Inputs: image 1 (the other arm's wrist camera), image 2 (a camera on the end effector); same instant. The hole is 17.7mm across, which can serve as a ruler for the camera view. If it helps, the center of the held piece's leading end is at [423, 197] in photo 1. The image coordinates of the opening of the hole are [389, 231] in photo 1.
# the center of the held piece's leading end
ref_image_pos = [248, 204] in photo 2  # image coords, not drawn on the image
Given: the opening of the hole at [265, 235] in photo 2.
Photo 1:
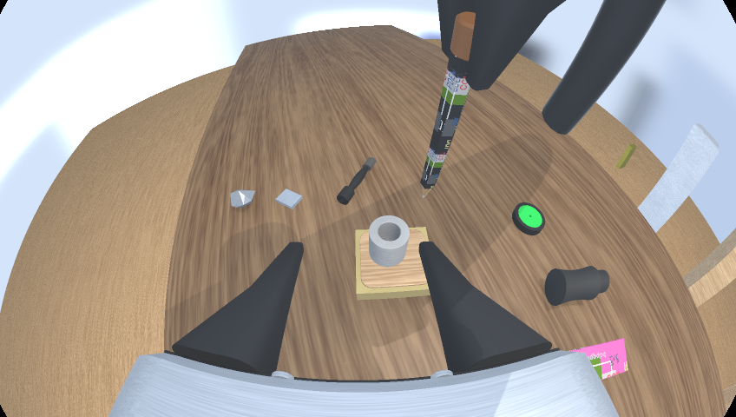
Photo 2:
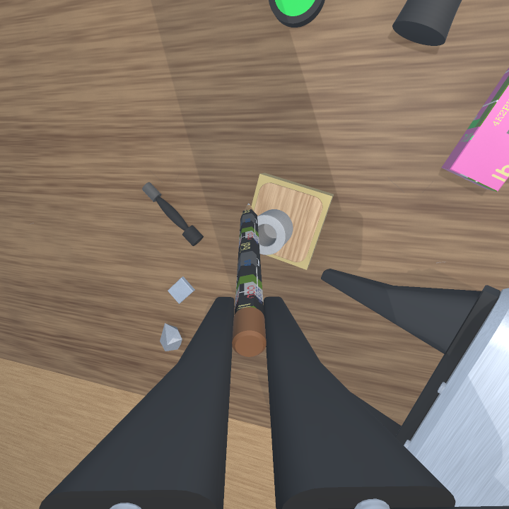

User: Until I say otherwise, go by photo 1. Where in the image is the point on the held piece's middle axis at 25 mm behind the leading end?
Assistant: [428, 182]

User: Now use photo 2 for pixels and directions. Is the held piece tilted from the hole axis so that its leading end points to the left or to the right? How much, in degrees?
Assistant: 19 deg left

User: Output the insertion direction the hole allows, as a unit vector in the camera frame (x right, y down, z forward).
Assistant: [0.31, -0.28, 0.91]

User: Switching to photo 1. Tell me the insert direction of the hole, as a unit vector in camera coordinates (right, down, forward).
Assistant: [0.02, 0.64, 0.77]

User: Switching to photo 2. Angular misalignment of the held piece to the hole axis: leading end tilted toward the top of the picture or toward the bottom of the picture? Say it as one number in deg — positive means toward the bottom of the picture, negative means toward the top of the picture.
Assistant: -10

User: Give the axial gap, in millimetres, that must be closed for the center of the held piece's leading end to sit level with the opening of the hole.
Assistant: 24.4 mm

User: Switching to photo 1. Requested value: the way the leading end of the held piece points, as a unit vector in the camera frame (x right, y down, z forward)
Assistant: [0.08, 0.33, 0.94]

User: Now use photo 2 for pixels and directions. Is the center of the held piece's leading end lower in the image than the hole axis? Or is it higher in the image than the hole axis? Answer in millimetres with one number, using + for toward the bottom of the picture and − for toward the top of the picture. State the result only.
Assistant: -27.3

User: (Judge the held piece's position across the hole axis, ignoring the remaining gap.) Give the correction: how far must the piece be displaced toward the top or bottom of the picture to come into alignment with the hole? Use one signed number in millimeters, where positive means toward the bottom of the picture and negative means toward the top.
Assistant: +27.3 mm

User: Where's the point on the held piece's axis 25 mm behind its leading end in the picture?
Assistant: [248, 216]

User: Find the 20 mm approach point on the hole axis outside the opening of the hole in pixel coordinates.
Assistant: [257, 241]

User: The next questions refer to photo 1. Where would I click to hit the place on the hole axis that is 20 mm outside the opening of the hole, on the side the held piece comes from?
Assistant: [390, 214]

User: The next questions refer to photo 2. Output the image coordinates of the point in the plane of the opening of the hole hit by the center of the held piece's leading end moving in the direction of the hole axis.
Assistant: [259, 199]

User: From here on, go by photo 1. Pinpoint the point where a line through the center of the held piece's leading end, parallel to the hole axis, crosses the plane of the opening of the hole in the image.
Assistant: [418, 217]
